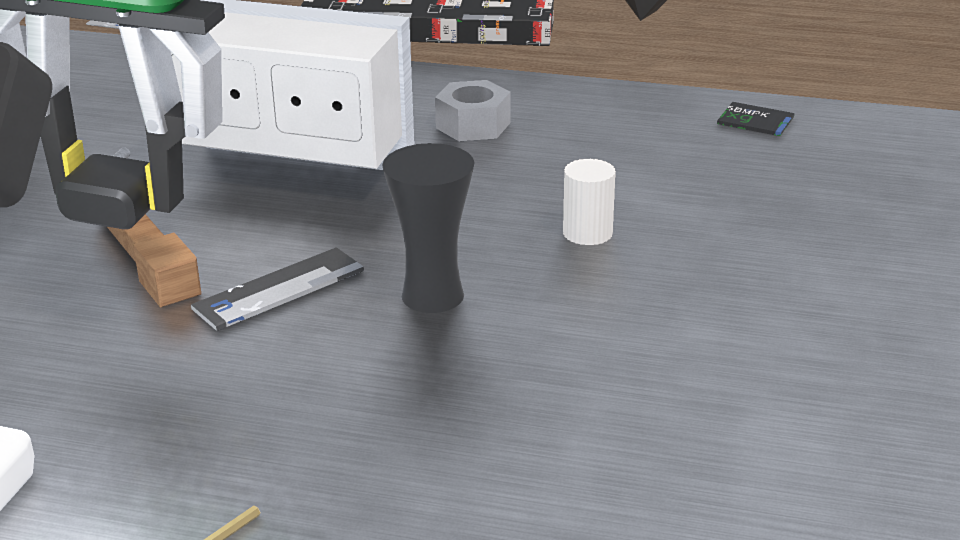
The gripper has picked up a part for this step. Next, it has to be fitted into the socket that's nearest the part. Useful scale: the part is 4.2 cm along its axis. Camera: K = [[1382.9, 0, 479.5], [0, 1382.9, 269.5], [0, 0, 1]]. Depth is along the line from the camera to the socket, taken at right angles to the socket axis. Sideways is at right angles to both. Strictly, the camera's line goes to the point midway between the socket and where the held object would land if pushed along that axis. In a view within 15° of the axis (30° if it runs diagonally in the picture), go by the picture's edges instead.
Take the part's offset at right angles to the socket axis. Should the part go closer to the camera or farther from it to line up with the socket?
Farther
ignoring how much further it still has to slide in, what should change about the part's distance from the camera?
make it farther
